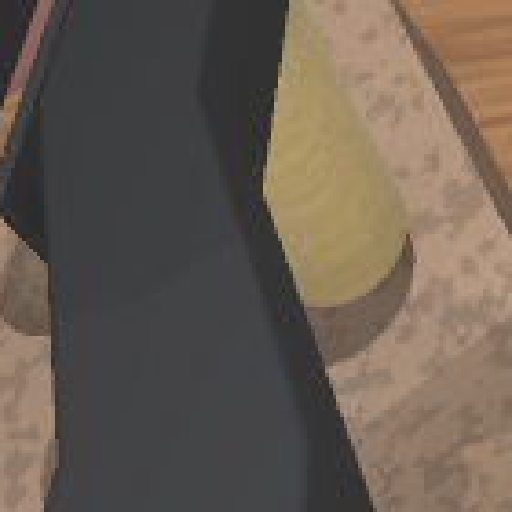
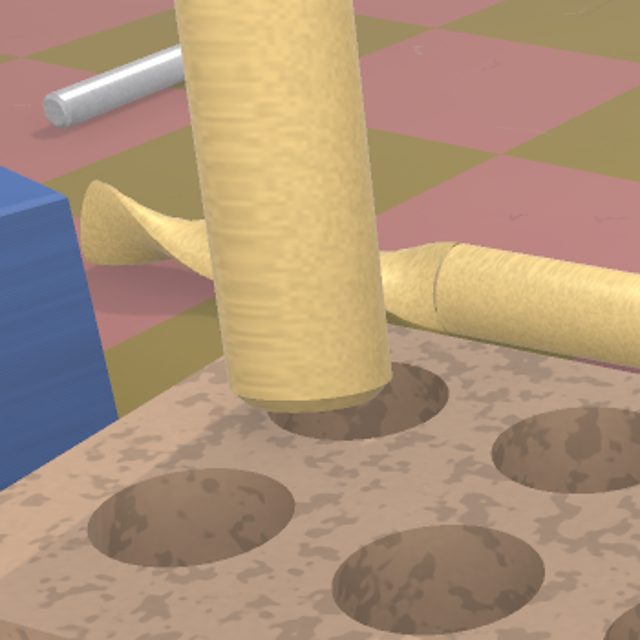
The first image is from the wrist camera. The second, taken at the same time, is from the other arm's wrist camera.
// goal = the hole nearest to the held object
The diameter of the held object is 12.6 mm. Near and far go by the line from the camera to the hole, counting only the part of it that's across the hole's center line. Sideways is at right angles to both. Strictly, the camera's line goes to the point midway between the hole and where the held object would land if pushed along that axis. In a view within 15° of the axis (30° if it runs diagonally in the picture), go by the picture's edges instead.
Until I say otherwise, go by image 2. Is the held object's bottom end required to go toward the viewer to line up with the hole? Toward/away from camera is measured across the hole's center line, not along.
No
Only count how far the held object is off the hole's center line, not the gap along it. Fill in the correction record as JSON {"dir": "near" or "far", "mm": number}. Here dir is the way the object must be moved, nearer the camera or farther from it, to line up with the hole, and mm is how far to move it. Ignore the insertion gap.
{"dir": "far", "mm": 1.2}
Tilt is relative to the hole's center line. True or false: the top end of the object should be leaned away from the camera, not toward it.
False
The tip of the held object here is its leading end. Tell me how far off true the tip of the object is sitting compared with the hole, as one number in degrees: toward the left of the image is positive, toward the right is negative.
1.8°
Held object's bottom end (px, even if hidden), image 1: (342, 240)
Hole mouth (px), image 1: (339, 285)
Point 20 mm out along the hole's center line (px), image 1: (251, 186)
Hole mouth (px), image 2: (358, 399)
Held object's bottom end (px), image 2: (313, 396)
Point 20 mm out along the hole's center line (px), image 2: (323, 155)
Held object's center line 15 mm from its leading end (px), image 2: (289, 204)
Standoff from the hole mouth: 1.2 mm
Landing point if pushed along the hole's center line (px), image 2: (315, 410)
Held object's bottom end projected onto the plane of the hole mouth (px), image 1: (347, 246)
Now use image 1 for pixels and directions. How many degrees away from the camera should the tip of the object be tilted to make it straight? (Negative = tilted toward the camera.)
-11.6°
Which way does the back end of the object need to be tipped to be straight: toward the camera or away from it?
The back end needs to be tipped away from the camera.
